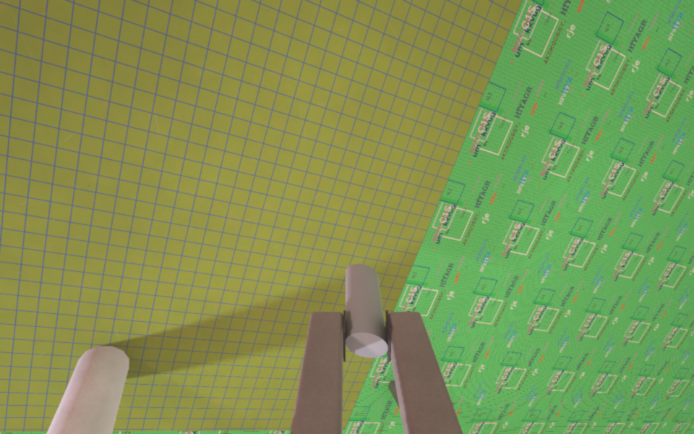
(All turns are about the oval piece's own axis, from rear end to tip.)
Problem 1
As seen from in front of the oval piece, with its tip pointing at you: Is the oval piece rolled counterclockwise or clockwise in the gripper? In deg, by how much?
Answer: counterclockwise, 20 degrees

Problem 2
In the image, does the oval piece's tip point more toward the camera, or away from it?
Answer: away

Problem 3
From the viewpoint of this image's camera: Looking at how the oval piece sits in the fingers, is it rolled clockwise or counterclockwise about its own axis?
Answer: clockwise

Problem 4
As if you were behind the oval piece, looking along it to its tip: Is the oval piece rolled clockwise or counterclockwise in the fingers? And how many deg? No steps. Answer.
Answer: clockwise, 20 degrees

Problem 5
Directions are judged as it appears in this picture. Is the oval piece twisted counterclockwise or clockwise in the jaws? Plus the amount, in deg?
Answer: clockwise, 20 degrees
